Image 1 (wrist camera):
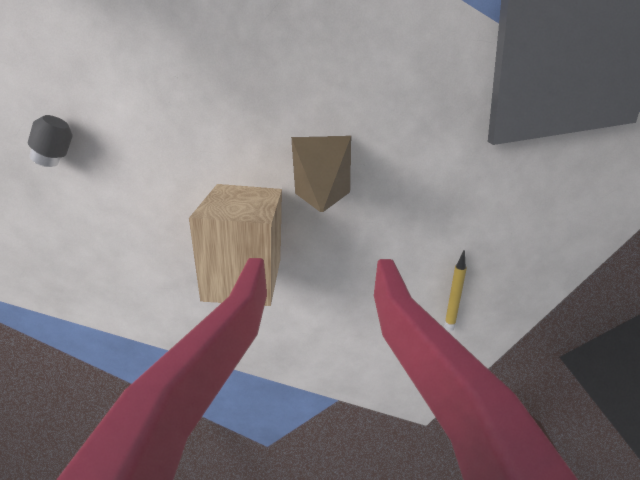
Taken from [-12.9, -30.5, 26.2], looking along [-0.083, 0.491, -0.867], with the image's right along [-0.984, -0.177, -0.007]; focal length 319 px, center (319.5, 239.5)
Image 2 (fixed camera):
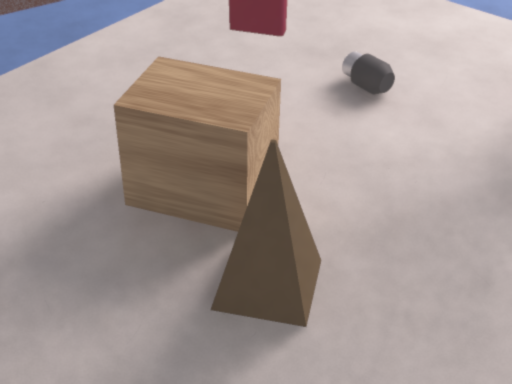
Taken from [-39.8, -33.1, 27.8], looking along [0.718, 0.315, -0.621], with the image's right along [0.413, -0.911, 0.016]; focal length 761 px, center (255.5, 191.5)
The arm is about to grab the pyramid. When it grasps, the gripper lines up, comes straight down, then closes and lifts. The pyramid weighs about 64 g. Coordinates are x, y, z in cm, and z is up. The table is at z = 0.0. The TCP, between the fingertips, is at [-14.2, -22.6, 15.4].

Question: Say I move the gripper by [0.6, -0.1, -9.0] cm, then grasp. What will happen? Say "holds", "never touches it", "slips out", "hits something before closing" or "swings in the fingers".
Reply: holds

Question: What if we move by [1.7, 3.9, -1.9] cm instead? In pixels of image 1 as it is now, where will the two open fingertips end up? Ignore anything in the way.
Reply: [231, 309] and [318, 310]

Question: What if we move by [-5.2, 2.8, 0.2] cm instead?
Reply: [368, 345] and [467, 346]

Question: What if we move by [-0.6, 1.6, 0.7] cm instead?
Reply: [273, 319] and [380, 320]

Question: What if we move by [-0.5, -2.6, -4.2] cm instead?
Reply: [293, 187] and [386, 188]

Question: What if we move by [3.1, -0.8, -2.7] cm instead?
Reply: [210, 219] and [307, 220]

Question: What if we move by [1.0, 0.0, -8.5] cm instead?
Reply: [270, 197] and [341, 197]

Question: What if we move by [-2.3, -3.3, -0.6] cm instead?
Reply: [335, 210] and [453, 211]

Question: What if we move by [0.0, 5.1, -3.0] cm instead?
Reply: [265, 317] and [344, 318]
